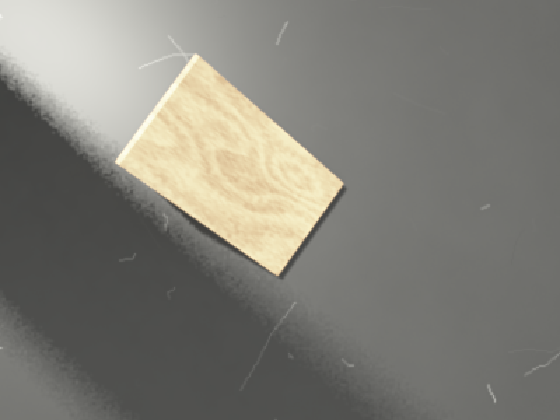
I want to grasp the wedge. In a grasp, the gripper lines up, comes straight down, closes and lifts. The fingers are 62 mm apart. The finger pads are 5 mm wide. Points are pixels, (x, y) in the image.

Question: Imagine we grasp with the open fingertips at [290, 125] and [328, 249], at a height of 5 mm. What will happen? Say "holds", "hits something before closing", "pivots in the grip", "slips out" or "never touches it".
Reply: slips out
